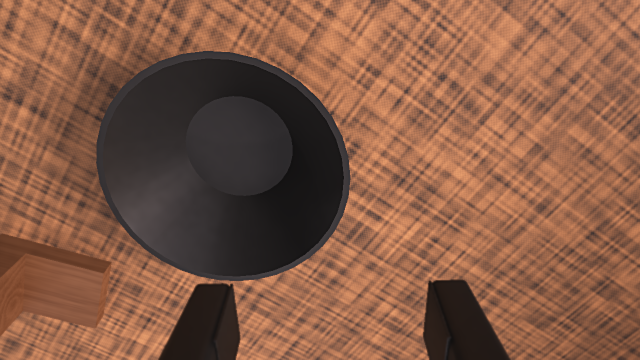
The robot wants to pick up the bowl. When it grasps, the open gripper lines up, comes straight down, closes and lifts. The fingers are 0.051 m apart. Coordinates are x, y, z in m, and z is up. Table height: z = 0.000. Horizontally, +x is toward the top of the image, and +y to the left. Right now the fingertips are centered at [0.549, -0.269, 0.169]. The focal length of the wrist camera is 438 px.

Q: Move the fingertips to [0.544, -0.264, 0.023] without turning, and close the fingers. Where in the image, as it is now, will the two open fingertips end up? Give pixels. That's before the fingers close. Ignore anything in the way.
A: [274, 140] and [362, 138]

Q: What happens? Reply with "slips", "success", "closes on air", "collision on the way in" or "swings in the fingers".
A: swings in the fingers
